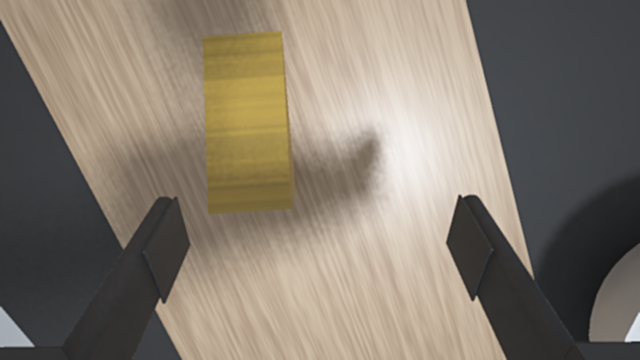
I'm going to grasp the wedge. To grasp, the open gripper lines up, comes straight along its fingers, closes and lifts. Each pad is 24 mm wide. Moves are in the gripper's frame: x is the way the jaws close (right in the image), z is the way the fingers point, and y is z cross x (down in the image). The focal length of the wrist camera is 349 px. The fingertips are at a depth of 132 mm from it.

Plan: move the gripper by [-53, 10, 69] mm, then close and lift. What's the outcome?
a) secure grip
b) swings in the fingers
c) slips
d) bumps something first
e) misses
a
